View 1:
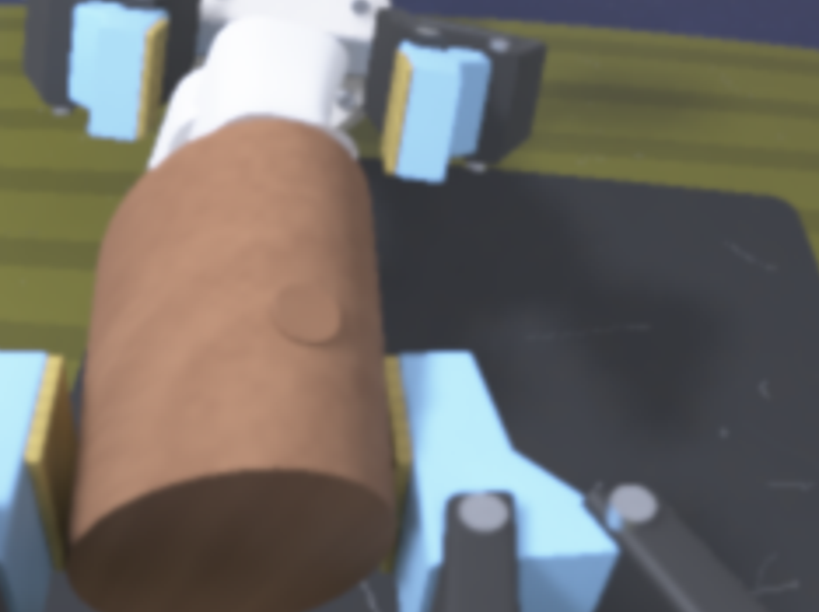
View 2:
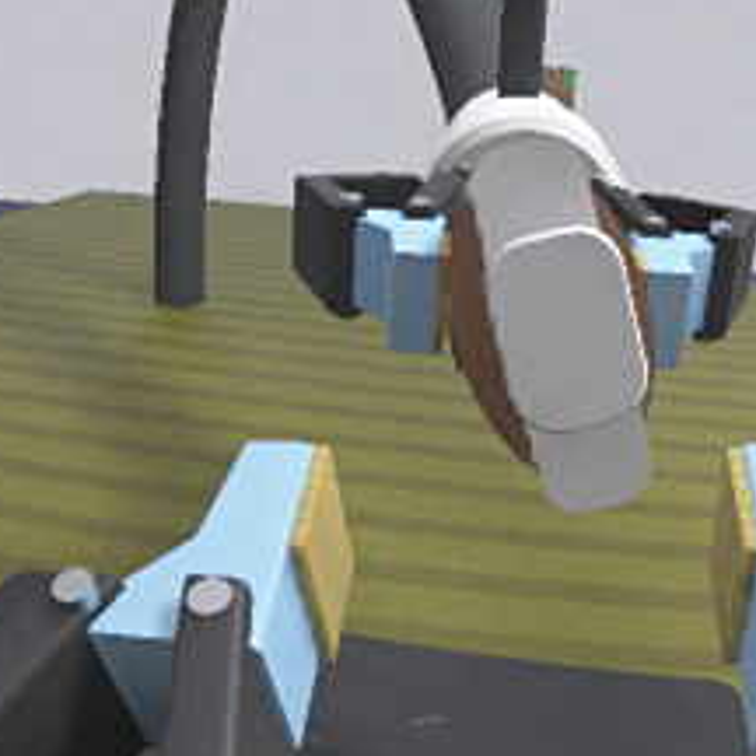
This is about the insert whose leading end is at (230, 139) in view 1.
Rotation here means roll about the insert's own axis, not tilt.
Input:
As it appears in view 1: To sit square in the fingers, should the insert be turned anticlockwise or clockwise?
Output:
anticlockwise
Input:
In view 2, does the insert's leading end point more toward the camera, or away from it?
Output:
toward
